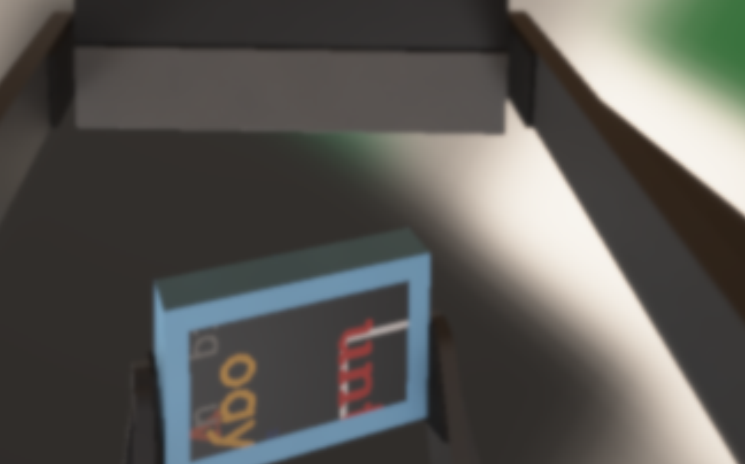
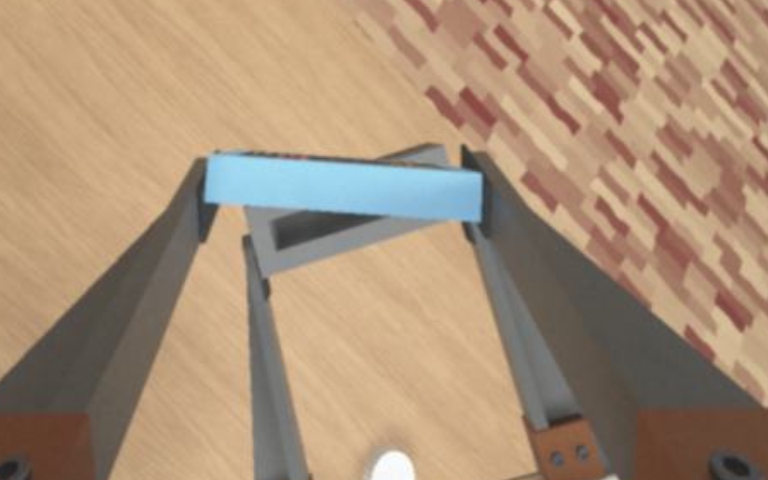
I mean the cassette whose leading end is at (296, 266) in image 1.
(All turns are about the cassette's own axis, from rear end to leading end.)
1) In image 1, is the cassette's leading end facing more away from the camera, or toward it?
Toward

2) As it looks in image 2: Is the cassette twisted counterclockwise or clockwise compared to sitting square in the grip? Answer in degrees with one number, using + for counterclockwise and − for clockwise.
-5

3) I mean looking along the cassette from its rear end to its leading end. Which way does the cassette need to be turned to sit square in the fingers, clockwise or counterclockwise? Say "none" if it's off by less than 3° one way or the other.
Counterclockwise
